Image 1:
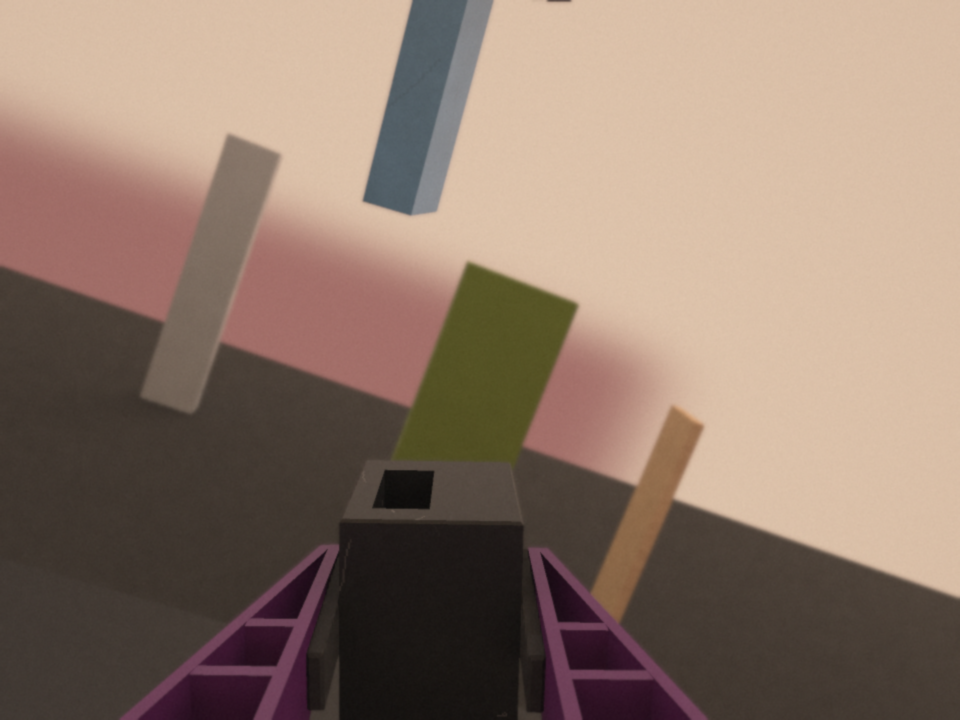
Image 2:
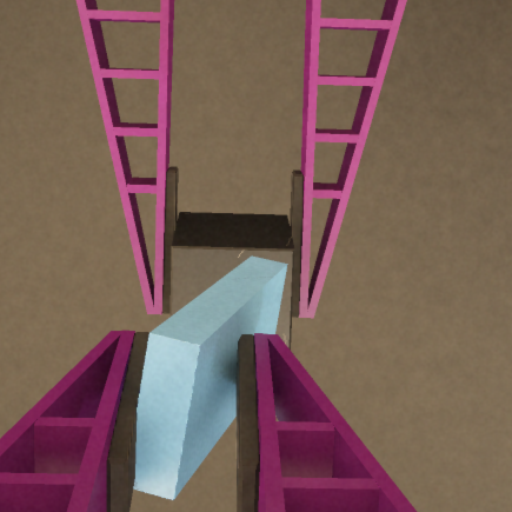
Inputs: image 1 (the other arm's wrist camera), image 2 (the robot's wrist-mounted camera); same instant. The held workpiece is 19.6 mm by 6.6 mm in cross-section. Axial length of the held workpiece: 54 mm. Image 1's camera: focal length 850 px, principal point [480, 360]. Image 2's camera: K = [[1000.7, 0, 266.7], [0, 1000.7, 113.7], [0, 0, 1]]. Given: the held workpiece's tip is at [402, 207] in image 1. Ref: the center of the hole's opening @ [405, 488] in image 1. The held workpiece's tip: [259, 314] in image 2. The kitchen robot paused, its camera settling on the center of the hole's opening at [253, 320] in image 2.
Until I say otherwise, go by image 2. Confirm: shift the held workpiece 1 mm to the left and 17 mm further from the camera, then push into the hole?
No. Swing the held workpiece's back end 14 degrees to the right and 7 degrees further from the camera, pivoting on its leading end. Turn it 7 degrees anticlockwise, as seen from its back end. Then make that move, and push it straight in.
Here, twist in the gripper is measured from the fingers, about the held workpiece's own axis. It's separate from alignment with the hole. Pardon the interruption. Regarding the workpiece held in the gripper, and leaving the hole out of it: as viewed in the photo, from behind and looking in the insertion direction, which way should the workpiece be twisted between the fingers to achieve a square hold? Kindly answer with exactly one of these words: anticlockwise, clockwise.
anticlockwise
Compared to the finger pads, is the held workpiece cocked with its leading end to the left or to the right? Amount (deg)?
right, 15 degrees
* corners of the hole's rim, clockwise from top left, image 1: [384, 469], [434, 470], [429, 509], [371, 508]
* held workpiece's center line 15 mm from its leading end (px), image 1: [430, 98]
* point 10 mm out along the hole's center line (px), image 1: [406, 428]
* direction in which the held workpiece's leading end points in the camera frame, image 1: [-0.27, 0.94, 0.22]
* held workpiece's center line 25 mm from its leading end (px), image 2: [222, 352]
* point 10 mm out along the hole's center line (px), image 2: [253, 336]
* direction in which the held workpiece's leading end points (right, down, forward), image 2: [0.22, -0.04, 0.98]
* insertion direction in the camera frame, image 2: [-0.03, -0.14, 0.99]
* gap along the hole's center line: 45 mm
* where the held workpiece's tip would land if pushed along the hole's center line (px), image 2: [254, 245]
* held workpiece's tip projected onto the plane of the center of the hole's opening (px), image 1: [399, 522]
